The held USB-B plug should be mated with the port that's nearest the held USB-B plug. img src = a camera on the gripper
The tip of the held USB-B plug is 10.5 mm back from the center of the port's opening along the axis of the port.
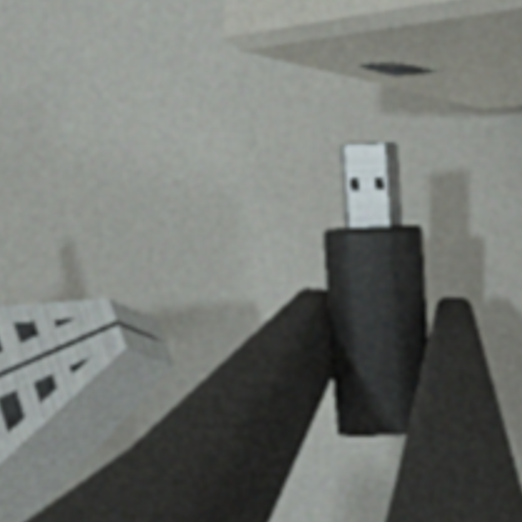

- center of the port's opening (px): [395, 68]
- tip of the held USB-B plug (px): [367, 143]
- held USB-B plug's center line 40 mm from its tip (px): [384, 416]
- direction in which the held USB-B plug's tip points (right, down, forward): [-0.04, -0.99, -0.14]
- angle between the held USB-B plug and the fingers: 77 deg
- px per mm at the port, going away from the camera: 1.3
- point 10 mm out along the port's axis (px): [391, 139]
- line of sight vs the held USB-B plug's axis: 88 deg
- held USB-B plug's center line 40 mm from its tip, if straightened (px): [351, 420]
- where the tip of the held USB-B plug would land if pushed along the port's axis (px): [371, 69]
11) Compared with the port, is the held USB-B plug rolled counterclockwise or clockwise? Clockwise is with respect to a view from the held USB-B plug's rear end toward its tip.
clockwise
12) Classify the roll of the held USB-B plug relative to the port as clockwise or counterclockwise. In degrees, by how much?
clockwise, 42 deg
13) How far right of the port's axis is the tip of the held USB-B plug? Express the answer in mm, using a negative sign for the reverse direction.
-3.3
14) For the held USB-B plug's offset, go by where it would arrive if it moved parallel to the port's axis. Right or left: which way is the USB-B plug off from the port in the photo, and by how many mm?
Left, 3.3 mm
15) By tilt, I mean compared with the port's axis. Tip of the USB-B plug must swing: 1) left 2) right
2
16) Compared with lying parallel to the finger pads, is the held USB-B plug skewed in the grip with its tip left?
yes
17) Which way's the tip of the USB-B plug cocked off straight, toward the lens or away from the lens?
Toward
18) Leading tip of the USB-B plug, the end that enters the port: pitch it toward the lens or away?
Away
